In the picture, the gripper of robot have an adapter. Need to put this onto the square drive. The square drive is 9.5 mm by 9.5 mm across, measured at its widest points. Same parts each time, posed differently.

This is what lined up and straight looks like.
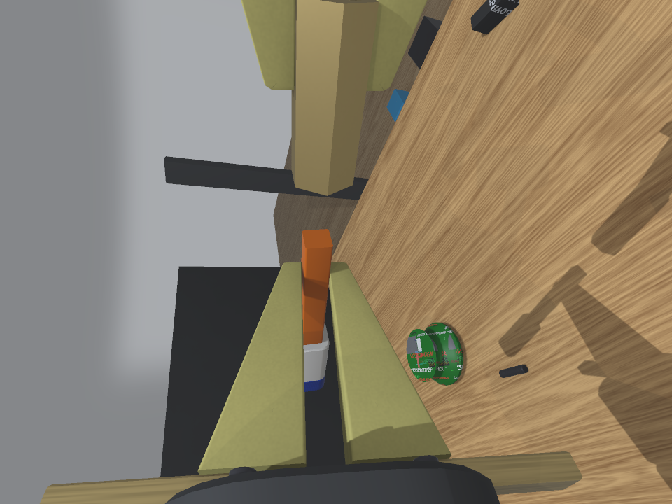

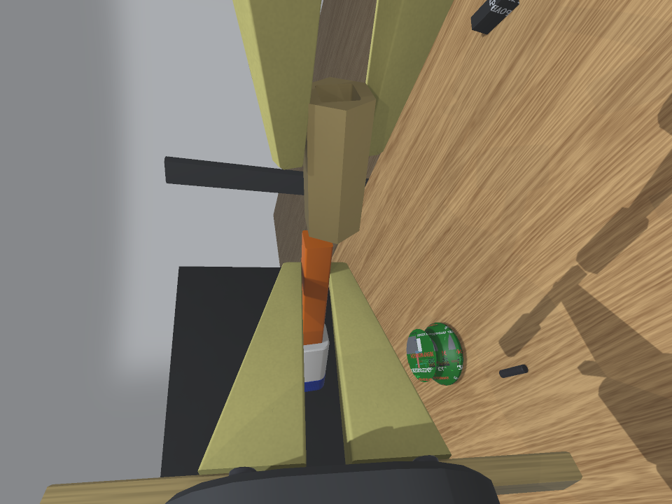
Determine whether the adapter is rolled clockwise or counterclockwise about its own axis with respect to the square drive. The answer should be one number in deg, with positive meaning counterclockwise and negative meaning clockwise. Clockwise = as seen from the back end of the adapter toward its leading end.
0
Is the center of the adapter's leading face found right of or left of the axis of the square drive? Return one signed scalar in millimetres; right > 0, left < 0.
+4
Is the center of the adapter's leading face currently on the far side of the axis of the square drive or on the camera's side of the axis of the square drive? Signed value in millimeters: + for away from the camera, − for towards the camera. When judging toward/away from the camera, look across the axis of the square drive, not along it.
+2
